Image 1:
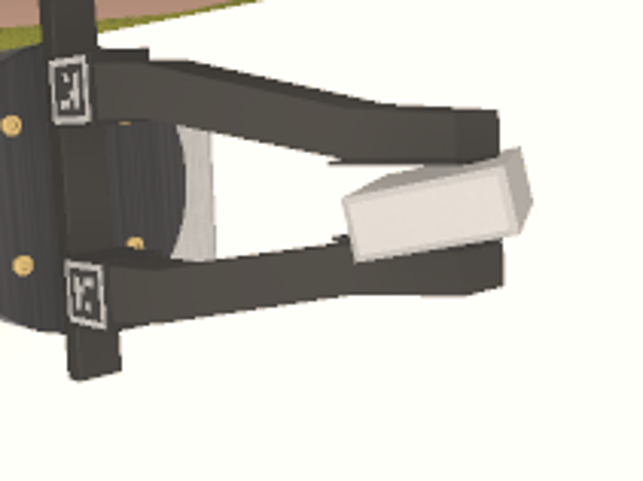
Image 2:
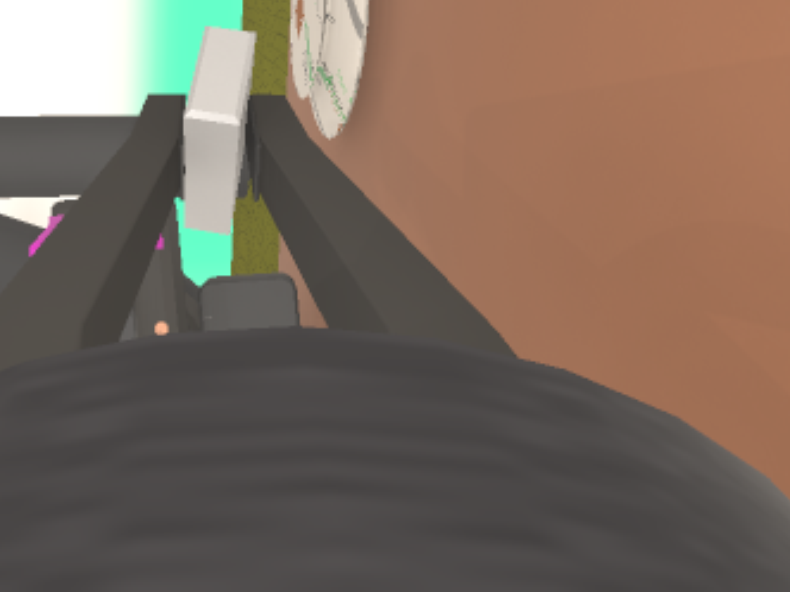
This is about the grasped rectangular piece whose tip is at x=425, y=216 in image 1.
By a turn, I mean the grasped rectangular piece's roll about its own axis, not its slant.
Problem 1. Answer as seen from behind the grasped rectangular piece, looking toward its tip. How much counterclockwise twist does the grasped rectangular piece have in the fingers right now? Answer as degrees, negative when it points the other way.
-9.9
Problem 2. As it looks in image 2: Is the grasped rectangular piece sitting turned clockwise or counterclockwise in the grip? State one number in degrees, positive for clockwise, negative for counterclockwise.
9.9
